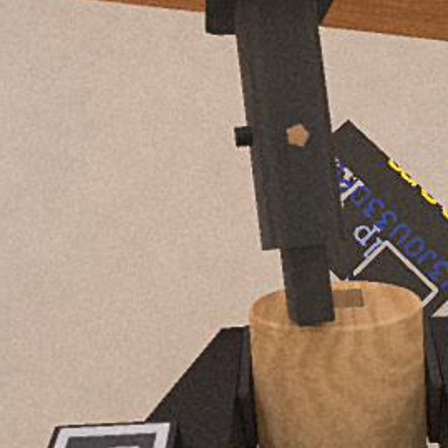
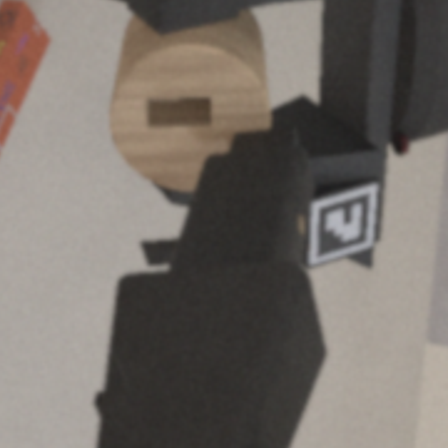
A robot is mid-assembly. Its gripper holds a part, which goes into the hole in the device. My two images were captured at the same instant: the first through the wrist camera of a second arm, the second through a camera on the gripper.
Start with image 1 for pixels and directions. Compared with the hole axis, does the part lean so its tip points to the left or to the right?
Right
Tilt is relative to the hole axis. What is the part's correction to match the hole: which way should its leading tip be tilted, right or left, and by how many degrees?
Left, 3.9 degrees
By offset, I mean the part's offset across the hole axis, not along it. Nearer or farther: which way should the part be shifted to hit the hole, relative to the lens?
Farther
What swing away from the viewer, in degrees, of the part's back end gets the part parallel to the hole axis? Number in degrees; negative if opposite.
-10.1
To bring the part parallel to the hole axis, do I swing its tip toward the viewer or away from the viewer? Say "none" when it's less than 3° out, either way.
Away
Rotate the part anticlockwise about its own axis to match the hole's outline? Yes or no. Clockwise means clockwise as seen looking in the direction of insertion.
No
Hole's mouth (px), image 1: [346, 297]
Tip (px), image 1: [310, 320]
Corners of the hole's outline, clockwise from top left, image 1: [329, 290], [361, 288], [365, 306], [329, 308]
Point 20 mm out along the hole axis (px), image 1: [339, 181]
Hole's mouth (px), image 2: [178, 112]
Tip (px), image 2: [267, 141]
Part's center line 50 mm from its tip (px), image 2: [219, 329]
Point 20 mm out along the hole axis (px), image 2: [174, 168]
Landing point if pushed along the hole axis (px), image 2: [267, 138]
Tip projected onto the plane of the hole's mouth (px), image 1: [311, 328]
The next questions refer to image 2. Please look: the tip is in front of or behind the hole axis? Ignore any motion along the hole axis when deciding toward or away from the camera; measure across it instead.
Behind
